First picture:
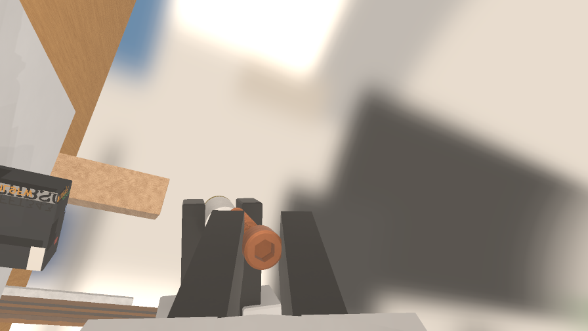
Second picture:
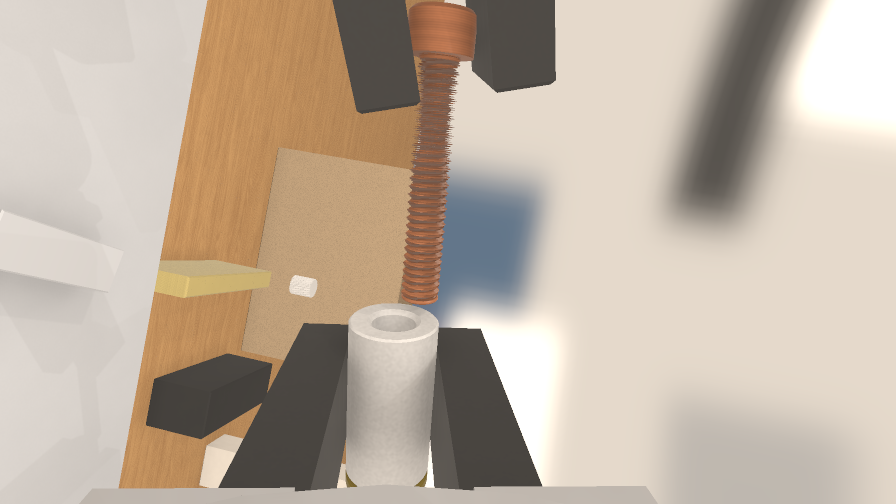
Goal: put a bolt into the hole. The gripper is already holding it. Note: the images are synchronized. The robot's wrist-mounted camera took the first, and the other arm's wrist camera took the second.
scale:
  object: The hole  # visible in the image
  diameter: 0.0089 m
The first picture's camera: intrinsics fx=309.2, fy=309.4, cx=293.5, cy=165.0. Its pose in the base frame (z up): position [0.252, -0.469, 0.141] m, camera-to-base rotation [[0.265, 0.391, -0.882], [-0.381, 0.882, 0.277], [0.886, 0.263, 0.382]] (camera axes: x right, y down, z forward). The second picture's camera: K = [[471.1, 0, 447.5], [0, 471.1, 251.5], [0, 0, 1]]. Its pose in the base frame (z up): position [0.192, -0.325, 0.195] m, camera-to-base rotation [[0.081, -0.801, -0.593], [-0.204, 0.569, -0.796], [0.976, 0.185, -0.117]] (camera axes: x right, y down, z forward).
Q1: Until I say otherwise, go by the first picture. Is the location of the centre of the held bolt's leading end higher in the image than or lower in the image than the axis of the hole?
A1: Higher

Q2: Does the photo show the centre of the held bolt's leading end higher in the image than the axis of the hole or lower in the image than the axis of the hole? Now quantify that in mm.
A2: Higher, 5 mm
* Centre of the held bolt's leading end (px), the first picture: (236, 215)
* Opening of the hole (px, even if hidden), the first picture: (224, 225)
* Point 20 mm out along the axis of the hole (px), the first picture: (229, 236)
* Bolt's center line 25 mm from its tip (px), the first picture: (246, 227)
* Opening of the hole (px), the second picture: (394, 319)
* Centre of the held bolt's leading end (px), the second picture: (419, 298)
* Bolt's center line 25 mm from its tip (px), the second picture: (429, 179)
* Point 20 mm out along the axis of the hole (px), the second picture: (399, 222)
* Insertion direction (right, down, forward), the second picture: [-0.08, 0.96, 0.28]
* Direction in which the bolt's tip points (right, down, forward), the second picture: [-0.09, 0.96, 0.27]
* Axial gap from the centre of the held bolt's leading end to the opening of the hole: 3 mm
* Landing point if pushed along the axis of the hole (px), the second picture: (418, 310)
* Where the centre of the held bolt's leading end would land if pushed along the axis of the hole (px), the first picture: (235, 214)
